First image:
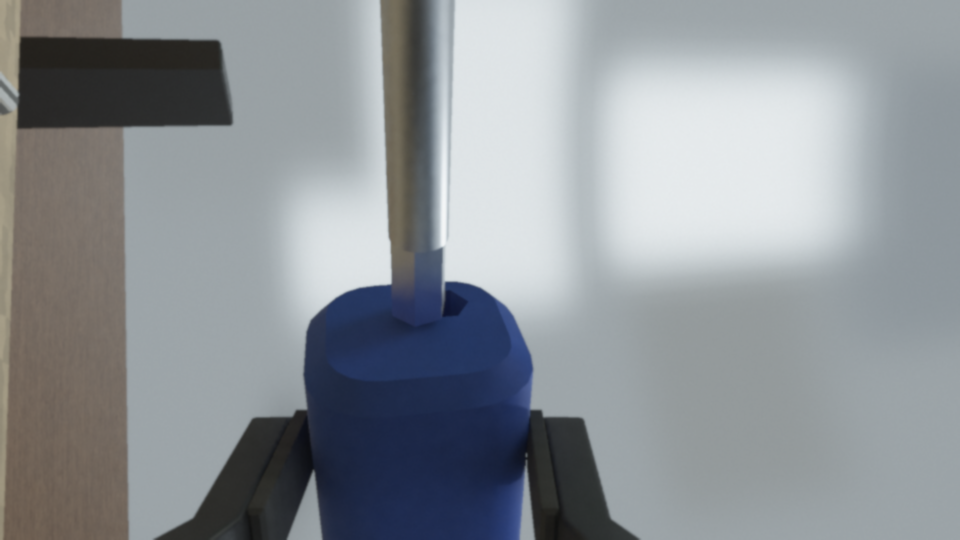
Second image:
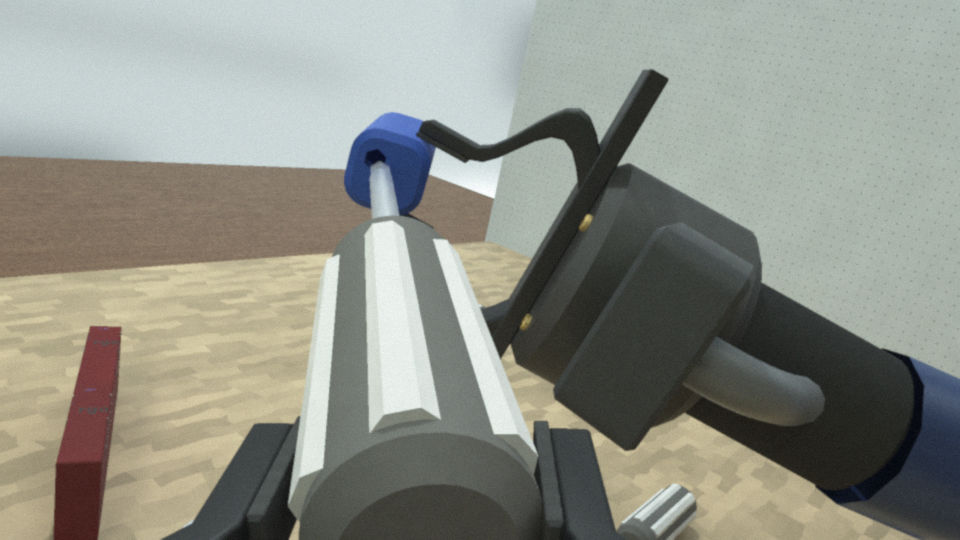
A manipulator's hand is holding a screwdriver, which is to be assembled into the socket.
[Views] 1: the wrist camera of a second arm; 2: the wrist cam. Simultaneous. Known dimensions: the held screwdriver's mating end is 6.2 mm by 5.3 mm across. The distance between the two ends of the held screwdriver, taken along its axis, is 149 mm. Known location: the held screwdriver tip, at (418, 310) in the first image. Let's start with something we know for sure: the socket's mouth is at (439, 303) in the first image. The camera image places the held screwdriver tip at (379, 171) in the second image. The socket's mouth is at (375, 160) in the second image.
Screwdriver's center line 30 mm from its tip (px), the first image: (417, 36)
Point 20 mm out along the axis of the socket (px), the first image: (439, 132)
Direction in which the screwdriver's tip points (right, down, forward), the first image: [-0.05, 0.80, 0.59]
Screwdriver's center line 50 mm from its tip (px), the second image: (386, 222)
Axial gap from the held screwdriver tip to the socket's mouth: 1 mm
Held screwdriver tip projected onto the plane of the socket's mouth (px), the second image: (380, 170)
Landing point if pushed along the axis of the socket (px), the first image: (418, 315)

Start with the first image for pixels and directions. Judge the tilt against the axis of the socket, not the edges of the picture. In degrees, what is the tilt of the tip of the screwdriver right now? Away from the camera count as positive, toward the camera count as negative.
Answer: +9°

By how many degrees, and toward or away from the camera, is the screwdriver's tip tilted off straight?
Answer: 9 degrees, away from the camera.

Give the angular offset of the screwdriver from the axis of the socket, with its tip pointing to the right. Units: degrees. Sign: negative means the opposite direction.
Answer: -1

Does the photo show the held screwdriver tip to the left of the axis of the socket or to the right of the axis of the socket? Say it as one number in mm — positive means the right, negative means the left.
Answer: -2

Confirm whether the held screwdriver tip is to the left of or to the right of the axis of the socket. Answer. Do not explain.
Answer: Left

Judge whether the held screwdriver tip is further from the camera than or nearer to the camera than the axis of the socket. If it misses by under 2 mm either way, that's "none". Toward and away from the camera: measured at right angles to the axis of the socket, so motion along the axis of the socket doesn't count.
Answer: Nearer

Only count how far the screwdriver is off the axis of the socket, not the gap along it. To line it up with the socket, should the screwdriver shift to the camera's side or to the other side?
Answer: the other side

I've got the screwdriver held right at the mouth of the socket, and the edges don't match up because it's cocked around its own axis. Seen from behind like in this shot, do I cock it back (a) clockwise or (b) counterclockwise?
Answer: a

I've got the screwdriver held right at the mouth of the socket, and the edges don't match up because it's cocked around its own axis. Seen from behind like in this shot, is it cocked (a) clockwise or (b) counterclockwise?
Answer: b

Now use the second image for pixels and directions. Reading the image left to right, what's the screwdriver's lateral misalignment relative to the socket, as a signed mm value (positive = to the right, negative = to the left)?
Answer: +1 mm

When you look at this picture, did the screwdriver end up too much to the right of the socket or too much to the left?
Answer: right
